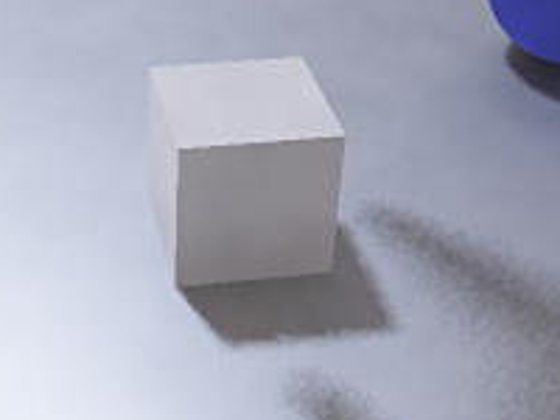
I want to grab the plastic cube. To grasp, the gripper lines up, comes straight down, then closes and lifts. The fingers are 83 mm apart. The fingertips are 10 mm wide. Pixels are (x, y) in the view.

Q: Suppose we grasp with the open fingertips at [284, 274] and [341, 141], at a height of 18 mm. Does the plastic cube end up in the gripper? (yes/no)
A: no
